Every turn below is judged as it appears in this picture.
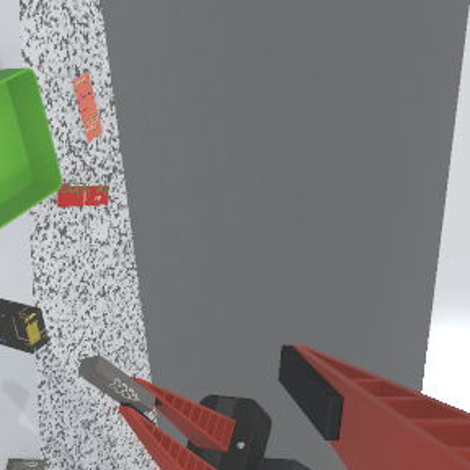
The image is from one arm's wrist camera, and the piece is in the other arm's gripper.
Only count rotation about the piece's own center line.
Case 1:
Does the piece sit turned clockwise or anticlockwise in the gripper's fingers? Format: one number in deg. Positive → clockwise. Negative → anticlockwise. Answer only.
-11
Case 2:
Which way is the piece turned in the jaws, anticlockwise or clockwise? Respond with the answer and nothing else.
anticlockwise
